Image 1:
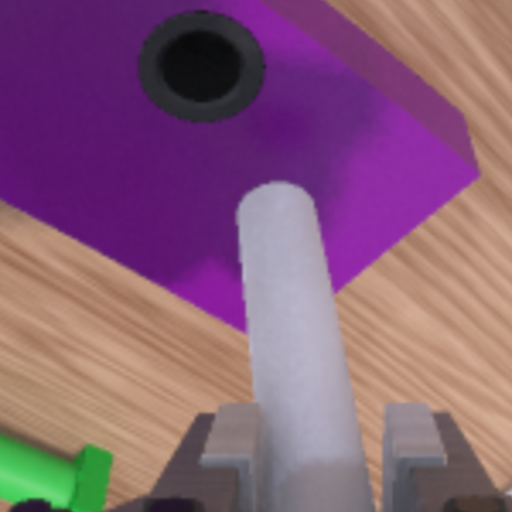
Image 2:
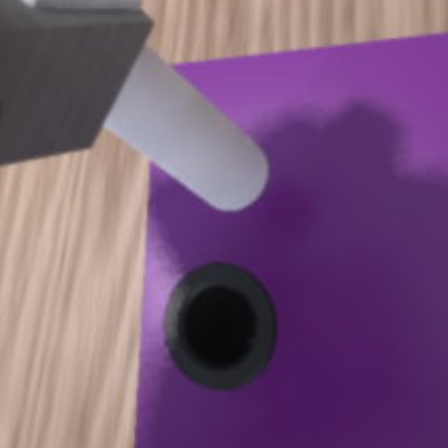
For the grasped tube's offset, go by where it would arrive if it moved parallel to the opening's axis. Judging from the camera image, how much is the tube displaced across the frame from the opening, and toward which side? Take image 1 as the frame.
18.7 mm toward the right
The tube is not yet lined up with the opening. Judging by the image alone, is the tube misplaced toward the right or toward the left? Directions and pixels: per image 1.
Toward the right
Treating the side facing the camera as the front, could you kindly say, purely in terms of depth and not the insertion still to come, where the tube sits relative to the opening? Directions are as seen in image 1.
Behind it
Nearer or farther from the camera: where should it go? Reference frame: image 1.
nearer
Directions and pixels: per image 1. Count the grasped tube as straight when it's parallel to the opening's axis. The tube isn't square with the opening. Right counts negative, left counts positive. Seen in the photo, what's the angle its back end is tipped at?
-7°
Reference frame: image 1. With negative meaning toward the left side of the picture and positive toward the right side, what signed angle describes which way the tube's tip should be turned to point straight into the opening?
+7°
